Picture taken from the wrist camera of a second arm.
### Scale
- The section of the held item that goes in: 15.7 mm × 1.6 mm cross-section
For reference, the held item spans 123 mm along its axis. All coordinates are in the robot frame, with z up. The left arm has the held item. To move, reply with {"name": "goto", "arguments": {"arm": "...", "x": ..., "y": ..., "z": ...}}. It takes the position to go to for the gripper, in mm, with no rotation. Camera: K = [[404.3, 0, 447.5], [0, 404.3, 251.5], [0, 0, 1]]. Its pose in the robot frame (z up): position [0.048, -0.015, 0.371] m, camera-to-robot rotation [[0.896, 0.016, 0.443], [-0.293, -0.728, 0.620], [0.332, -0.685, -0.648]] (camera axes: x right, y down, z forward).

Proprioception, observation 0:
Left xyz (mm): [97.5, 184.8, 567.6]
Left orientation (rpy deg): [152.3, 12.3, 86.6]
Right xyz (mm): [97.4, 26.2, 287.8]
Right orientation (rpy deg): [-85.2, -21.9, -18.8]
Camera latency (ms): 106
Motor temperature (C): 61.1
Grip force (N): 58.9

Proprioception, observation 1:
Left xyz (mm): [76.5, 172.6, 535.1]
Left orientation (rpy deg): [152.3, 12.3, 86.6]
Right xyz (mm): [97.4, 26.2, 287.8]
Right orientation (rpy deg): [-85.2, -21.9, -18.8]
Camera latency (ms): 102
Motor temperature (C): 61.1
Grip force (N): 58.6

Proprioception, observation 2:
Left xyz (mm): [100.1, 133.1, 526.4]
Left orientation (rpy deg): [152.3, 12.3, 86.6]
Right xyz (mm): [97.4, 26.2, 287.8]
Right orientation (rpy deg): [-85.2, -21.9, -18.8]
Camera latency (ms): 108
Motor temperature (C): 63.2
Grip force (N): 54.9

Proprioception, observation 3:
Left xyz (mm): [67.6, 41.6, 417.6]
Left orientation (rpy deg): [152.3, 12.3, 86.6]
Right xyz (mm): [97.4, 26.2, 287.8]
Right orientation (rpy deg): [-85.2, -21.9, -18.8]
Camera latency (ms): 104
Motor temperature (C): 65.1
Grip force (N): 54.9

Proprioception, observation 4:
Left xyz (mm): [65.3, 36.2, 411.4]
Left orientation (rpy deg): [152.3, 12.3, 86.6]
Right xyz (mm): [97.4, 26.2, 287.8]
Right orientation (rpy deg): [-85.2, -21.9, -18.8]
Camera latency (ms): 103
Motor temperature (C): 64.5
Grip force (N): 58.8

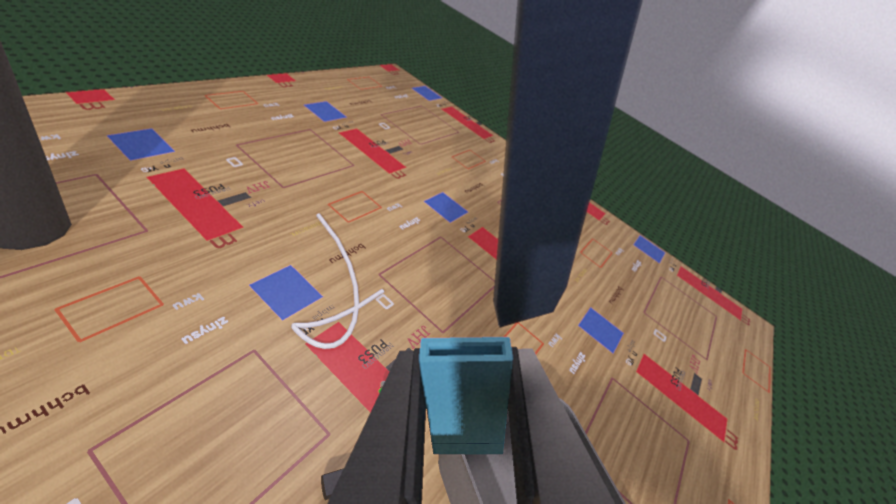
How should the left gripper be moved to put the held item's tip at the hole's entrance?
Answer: {"name": "goto", "arguments": {"arm": "left", "x": 55.8, "y": 37.1, "z": 399.2}}
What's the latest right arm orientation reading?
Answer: [-85.2, -21.9, -18.8]
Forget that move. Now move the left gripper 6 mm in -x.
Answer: {"name": "goto", "arguments": {"arm": "left", "x": 59.3, "y": 36.2, "z": 411.4}}
